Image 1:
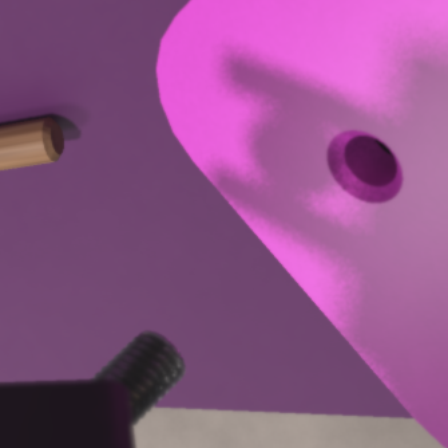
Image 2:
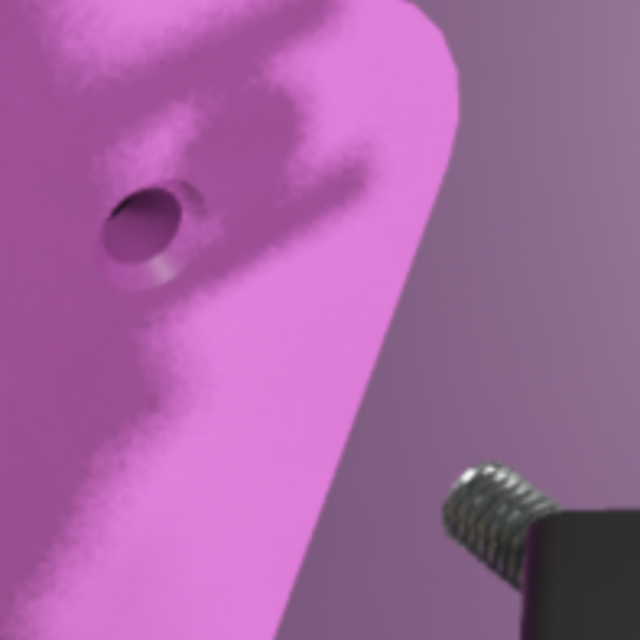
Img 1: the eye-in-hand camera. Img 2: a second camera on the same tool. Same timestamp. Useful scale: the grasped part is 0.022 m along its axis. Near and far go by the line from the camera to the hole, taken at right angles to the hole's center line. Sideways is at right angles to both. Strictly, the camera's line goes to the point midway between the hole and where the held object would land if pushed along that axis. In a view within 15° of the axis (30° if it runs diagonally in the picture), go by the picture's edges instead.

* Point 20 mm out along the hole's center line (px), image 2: (310, 371)

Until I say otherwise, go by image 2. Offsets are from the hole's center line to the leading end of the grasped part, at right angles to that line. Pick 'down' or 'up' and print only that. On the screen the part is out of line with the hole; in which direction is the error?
up

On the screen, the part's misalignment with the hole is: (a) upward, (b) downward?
(a) upward
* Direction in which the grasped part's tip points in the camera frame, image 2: [-0.71, -0.43, 0.56]
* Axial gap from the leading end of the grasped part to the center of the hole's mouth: 36.8 mm
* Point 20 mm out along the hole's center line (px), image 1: (265, 263)
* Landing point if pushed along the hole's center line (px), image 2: (163, 229)
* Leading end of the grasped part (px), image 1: (162, 354)
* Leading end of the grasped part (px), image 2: (474, 498)
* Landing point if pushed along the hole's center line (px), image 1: (357, 163)
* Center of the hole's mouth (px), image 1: (364, 167)
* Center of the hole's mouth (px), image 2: (152, 235)
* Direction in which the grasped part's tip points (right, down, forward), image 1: [0.67, -0.55, 0.50]

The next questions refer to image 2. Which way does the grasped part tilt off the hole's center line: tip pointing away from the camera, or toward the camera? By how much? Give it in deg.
2.0 degrees away

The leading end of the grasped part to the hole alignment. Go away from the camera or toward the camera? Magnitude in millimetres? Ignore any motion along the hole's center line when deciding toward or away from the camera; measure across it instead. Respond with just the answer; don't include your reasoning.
0.4 mm toward
